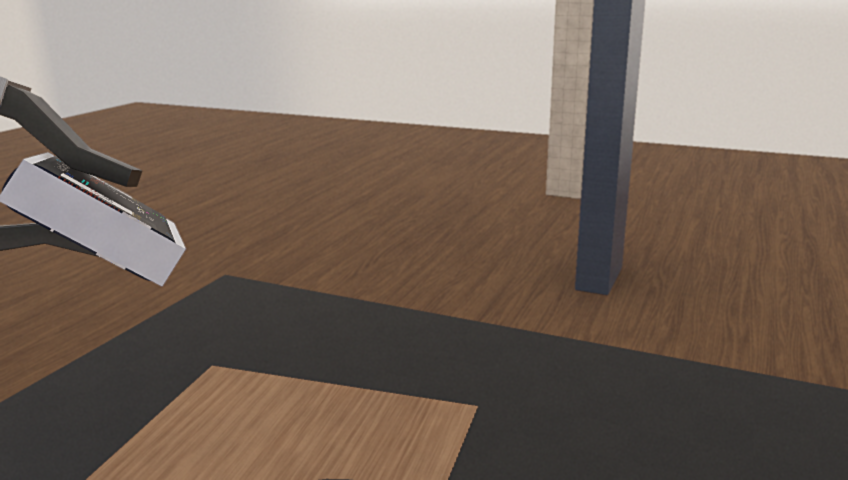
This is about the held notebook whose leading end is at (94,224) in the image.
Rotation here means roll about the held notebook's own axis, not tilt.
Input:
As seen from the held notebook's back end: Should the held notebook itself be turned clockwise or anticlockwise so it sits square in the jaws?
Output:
clockwise
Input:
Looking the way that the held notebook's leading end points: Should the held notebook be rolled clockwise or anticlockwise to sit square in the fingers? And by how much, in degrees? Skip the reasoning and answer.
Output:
13° clockwise
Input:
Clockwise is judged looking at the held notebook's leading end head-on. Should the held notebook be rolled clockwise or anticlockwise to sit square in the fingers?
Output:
anticlockwise
